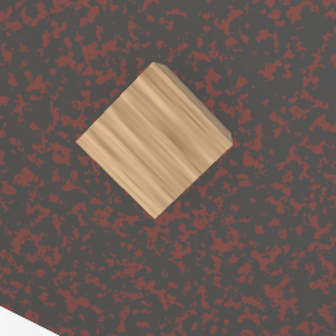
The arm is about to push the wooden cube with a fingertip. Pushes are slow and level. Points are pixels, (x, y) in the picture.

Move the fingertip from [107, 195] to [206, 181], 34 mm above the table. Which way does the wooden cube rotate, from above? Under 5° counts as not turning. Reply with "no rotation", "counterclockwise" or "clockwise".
counterclockwise

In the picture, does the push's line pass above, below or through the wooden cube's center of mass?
Below it

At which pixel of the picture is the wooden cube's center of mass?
[160, 137]

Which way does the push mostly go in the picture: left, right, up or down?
right
